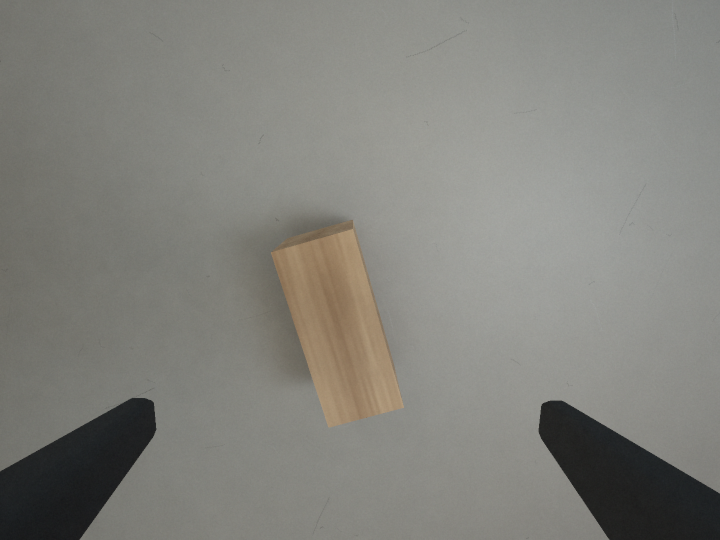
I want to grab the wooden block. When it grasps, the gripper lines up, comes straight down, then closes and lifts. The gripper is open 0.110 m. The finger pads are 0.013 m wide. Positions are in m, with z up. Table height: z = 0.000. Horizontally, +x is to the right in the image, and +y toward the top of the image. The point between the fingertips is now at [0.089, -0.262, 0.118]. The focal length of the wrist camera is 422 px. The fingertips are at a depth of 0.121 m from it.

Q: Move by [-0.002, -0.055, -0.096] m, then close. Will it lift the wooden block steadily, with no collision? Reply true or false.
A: false
